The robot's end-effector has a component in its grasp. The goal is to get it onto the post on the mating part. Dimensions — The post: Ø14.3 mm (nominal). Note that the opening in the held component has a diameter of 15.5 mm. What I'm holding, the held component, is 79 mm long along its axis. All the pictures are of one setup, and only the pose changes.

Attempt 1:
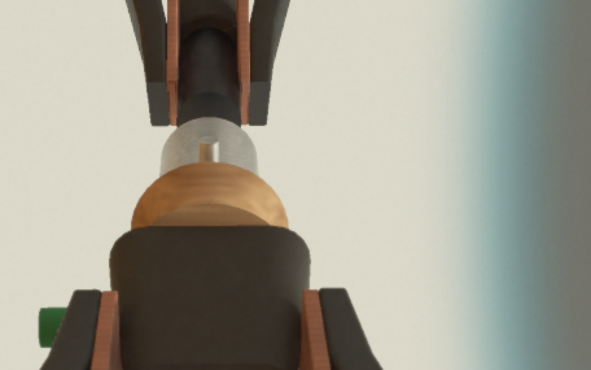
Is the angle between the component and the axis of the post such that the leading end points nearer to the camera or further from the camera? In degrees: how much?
0°
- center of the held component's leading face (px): (209, 161)
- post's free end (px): (208, 122)
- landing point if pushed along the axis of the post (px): (208, 122)
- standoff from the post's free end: 19.2 mm

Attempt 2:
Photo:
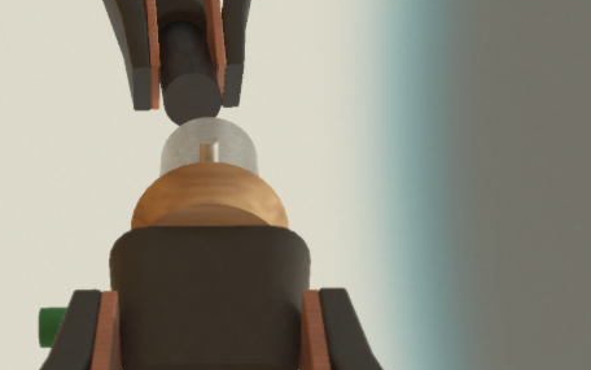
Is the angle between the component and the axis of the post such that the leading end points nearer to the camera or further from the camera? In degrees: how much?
1° nearer
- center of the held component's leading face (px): (209, 161)
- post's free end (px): (192, 101)
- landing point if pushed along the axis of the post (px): (191, 80)
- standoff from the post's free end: 46.7 mm

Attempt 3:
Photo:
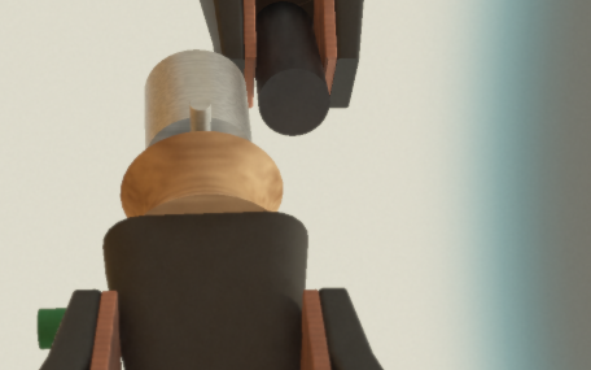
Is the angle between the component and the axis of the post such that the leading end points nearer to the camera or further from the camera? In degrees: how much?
15° nearer
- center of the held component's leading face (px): (195, 91)
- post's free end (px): (294, 103)
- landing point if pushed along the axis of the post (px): (195, 85)
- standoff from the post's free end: 2.7 mm

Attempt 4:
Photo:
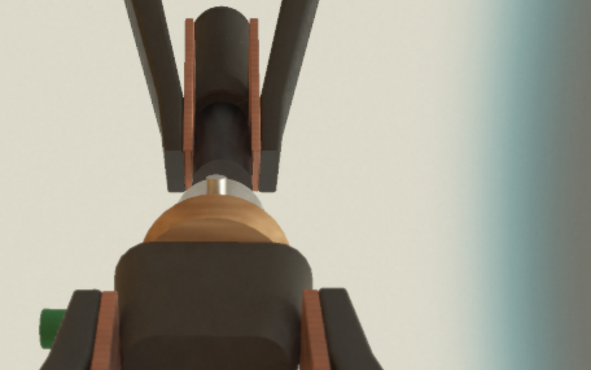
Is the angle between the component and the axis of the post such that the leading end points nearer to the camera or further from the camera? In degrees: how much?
8° further
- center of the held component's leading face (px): (219, 223)
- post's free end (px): (222, 187)
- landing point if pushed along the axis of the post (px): (219, 171)
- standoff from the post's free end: 28.7 mm
